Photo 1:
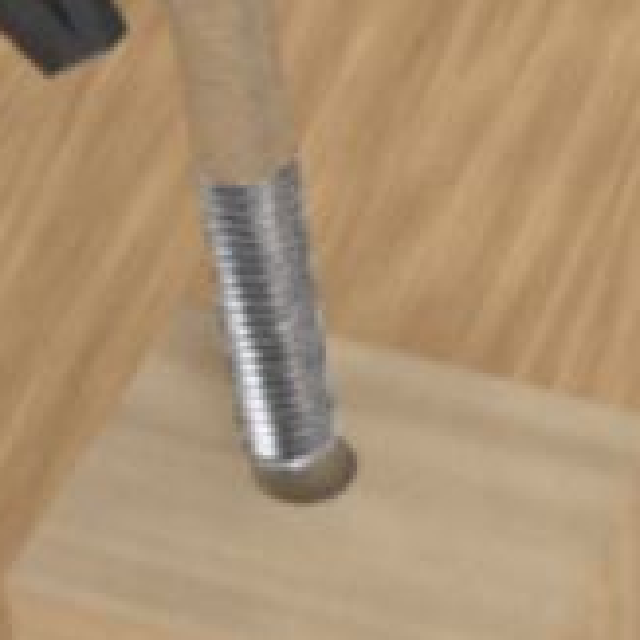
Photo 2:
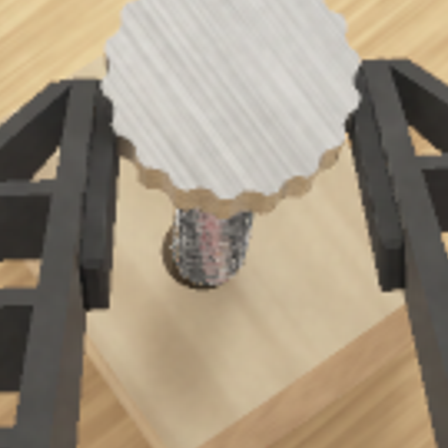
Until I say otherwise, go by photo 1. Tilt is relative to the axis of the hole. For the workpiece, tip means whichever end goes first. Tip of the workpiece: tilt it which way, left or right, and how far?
4° to the left

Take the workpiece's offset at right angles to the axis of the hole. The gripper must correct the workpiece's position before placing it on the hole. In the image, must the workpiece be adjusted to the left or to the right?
To the right

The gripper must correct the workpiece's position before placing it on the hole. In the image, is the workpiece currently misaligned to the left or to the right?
To the left

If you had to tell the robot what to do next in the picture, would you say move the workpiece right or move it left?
I'd say move it right.
